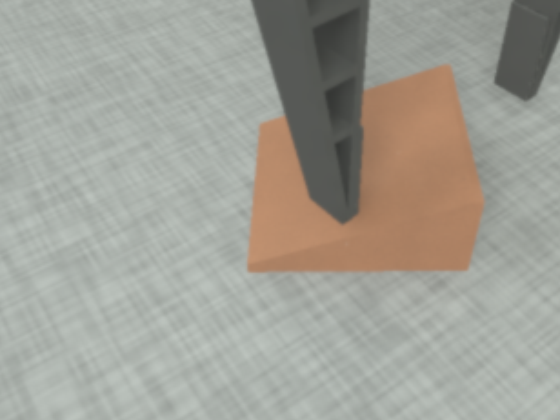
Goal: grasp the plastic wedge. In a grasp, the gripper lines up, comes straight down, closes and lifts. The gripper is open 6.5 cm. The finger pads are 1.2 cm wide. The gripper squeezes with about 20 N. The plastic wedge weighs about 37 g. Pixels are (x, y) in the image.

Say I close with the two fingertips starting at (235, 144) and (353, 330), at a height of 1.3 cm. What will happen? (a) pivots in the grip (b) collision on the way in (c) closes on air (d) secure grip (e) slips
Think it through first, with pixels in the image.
Way in: clear.
Between the pads: nothing. They close 0.3 cm short of it.
Answer: c
